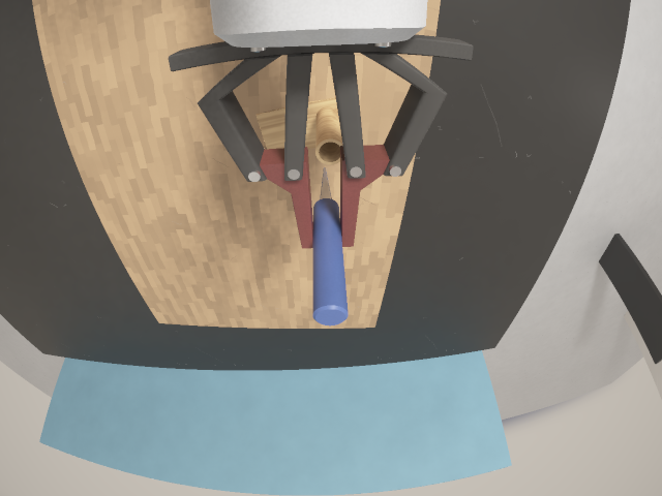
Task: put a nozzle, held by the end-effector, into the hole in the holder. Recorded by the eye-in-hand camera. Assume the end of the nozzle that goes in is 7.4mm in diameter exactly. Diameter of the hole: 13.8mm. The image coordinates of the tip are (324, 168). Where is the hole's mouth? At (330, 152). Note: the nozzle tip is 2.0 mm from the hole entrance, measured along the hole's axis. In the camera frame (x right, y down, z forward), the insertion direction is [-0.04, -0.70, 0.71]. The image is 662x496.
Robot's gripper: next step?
Shift the nozzle 4 mm right and 10 mm toward the camera. Then push it straight in.
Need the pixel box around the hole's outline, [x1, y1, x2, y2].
[318, 142, 341, 162]
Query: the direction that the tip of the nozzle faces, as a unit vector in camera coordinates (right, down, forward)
[-0.04, -0.70, 0.71]
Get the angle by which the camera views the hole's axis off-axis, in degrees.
27 deg
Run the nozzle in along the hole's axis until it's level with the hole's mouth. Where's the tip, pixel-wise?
(324, 166)
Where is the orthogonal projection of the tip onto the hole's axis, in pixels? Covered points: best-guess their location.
(330, 153)
